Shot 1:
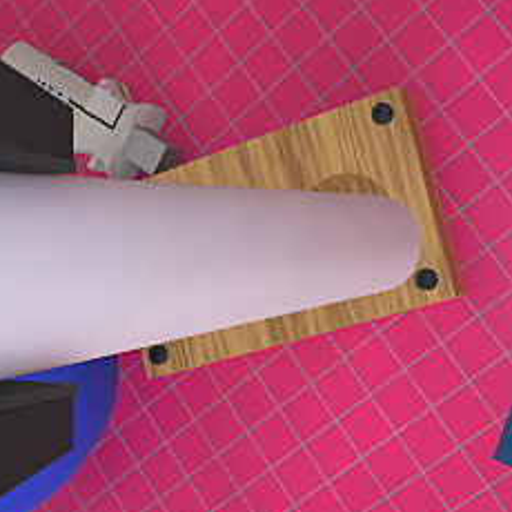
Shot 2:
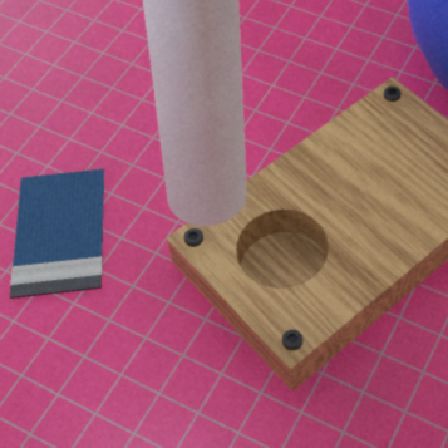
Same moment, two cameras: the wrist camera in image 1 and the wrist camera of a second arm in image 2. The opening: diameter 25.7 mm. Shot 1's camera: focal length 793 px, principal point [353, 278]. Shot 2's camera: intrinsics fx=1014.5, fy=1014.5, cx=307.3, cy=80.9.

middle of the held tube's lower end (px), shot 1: [375, 243]
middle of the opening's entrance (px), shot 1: [346, 223]
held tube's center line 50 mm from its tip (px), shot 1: [250, 254]
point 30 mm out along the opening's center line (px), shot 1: [298, 214]
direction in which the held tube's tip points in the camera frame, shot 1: [0.41, -0.07, 0.91]
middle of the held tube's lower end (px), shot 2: [207, 194]
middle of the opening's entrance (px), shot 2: [282, 247]
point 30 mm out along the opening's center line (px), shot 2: [276, 184]
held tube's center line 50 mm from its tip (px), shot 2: [195, 46]
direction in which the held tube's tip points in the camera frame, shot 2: [-0.01, 0.73, 0.68]
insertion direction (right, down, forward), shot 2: [0.03, 0.66, 0.75]
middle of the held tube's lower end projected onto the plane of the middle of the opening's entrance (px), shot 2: [218, 253]
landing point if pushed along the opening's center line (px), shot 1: [410, 248]
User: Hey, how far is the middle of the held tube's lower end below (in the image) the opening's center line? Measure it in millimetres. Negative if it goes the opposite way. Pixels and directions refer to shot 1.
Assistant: 3.3
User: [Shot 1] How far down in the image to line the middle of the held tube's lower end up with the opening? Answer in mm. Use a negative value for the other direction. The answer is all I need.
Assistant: -3.3
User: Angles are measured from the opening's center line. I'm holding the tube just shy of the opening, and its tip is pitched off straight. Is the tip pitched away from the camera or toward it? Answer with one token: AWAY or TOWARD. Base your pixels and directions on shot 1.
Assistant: TOWARD
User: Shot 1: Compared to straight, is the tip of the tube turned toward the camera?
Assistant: Yes
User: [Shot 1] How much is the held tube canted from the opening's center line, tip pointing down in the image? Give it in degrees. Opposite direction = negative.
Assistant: -5
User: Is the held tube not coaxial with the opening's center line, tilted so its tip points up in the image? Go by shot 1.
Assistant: yes
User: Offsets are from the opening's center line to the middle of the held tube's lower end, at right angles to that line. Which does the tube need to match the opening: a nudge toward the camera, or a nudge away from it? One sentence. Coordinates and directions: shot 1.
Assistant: It needs a nudge away from the camera.
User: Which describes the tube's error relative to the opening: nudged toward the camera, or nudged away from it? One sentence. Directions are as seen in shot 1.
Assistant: It's nudged toward the camera.
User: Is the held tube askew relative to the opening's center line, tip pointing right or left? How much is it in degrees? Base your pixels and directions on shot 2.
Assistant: left, 3°
